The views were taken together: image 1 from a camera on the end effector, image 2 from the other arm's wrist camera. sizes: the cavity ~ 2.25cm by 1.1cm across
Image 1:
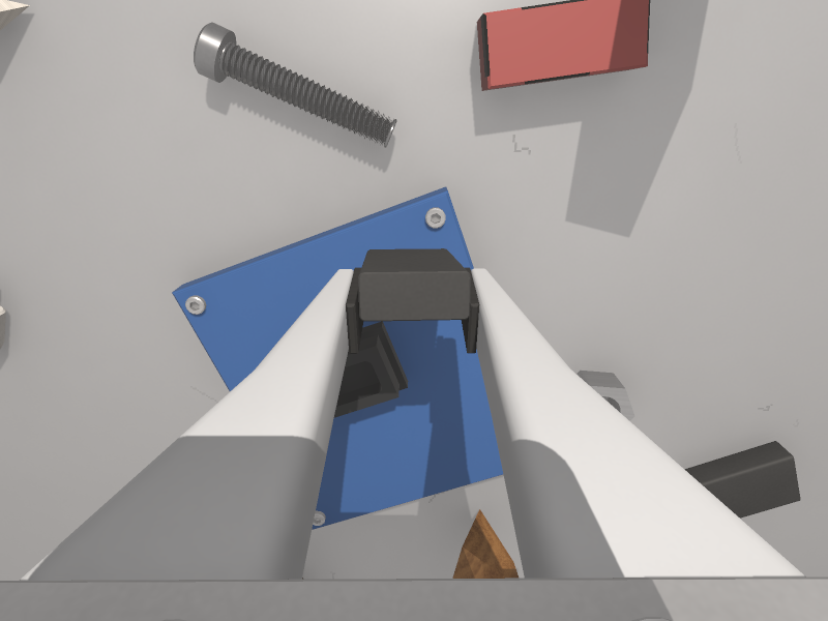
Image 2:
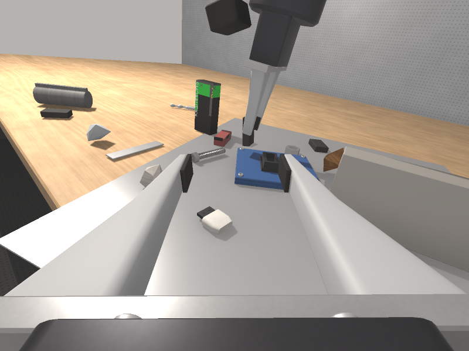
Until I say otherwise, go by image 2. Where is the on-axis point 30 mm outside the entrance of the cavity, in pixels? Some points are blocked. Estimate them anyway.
[276, 133]
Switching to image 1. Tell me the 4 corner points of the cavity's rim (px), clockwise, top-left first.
[296, 383], [369, 359], [383, 391], [312, 414]
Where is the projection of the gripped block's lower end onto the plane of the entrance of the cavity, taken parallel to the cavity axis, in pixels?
[408, 265]
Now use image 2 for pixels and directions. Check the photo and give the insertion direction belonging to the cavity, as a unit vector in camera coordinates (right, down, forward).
[-0.12, 0.87, 0.48]
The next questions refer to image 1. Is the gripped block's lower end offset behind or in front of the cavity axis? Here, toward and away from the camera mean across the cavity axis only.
in front
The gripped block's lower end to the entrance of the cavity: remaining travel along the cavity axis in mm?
1 mm
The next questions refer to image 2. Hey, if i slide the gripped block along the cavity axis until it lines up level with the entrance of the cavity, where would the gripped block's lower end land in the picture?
[248, 145]
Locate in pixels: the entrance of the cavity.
[270, 157]
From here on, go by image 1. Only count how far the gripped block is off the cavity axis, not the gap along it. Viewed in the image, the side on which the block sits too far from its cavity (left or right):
Right
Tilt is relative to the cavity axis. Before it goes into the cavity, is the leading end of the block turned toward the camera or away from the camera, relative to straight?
away
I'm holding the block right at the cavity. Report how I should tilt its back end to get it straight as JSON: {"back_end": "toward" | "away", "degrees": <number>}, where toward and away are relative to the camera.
{"back_end": "away", "degrees": 8}
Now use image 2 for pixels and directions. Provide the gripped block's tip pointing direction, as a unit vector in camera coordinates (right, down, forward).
[-0.01, 0.92, 0.39]
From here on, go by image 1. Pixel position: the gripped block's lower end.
[408, 267]
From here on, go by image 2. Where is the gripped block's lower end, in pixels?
[248, 144]
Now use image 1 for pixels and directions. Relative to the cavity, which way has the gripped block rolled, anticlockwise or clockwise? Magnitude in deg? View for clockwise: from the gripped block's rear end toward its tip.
20° clockwise
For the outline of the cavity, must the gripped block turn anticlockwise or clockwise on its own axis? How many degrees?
20° anticlockwise
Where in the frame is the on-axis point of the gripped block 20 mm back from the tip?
[411, 281]
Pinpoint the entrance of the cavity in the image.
[340, 387]
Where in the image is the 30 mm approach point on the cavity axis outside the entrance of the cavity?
[322, 455]
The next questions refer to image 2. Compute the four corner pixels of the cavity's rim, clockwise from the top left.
[265, 153], [274, 154], [276, 162], [267, 160]
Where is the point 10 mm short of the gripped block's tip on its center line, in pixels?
[248, 136]
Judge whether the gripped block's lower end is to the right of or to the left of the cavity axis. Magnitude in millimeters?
31 mm left
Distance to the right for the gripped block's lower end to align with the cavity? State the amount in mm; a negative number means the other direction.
31
